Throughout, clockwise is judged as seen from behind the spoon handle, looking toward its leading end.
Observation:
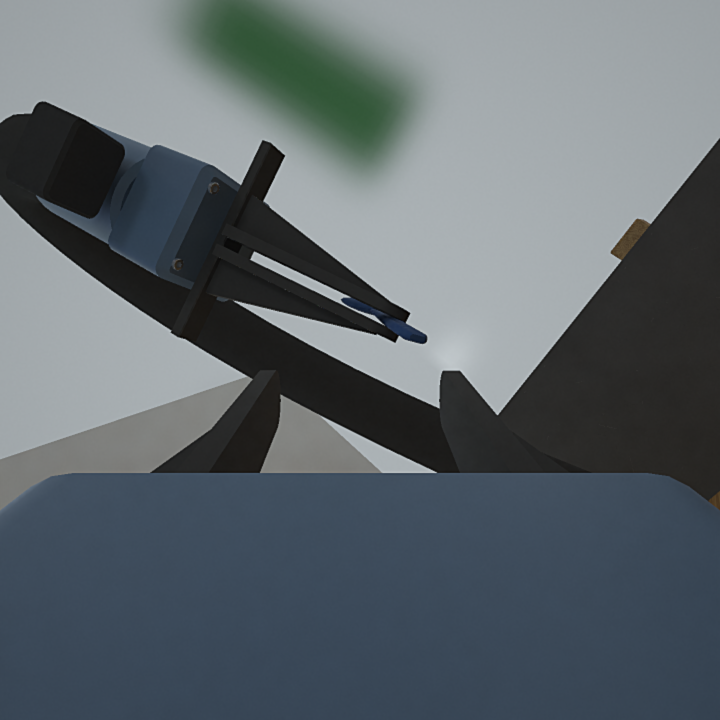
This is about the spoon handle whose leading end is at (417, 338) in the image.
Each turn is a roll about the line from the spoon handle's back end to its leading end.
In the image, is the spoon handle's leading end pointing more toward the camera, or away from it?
Toward
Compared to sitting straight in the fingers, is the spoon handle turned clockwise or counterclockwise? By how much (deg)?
12° clockwise
